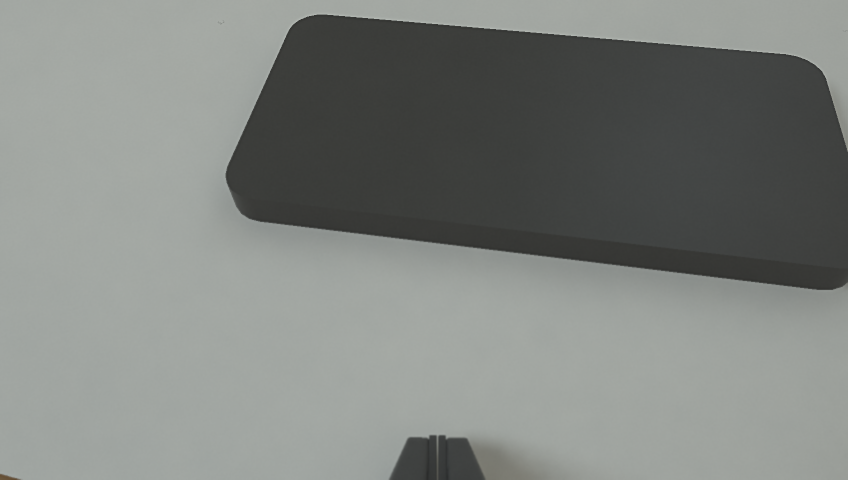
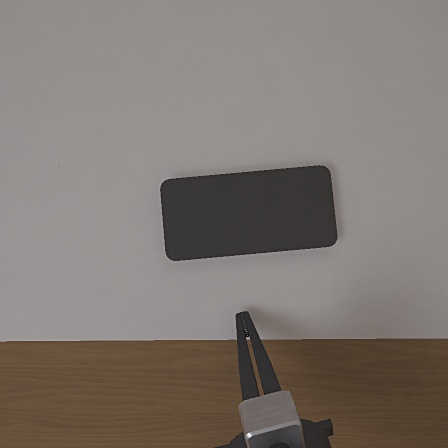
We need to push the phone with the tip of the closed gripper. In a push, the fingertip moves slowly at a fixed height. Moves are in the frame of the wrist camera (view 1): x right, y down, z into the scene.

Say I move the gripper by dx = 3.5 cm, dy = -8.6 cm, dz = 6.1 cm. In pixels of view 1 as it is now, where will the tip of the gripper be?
(550, 96)

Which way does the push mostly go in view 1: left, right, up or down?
up

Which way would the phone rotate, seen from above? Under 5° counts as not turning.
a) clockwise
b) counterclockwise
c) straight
c
